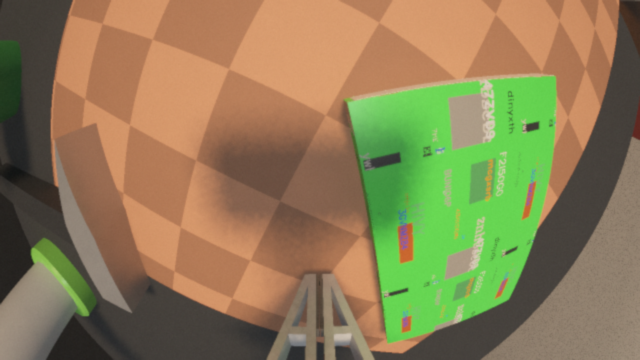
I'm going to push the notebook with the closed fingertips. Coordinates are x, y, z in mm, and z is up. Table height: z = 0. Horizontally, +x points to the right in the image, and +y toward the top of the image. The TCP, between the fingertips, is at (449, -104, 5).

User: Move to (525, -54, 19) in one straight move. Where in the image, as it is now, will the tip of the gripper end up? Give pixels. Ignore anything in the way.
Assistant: (524, 189)

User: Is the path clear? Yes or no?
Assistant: No
